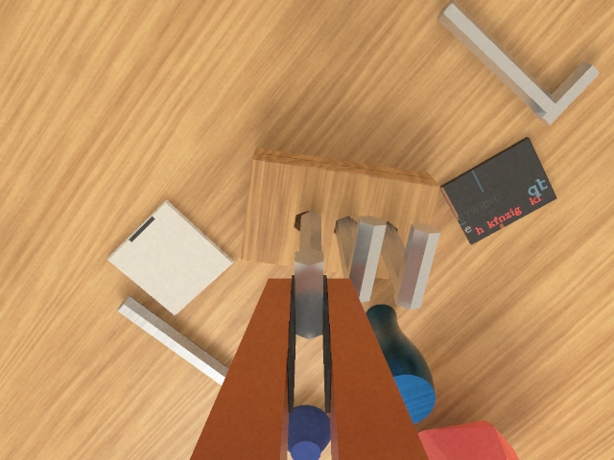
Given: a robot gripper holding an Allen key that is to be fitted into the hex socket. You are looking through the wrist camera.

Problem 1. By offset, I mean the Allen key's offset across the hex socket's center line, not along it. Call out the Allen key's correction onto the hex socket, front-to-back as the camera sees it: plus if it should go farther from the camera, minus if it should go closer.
+1 mm

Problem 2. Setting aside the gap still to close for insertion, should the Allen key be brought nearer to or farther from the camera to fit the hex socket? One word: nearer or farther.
farther

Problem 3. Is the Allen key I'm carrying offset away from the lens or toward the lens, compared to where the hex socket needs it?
It's offset toward the lens.

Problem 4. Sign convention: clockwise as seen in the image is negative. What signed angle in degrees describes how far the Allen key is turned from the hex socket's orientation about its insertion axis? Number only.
8.8

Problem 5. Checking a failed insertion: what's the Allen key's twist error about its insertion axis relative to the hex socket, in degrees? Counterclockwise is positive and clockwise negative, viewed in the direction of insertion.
8.8°

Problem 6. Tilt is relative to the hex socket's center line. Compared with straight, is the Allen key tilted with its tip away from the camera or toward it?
It's tilted with its tip toward the camera.

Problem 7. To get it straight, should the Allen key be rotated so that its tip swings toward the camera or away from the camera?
Away from the camera

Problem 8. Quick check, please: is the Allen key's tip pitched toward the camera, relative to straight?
Yes

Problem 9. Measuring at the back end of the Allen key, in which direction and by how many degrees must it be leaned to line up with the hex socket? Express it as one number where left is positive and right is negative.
-2.0°

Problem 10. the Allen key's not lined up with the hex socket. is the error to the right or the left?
to the right
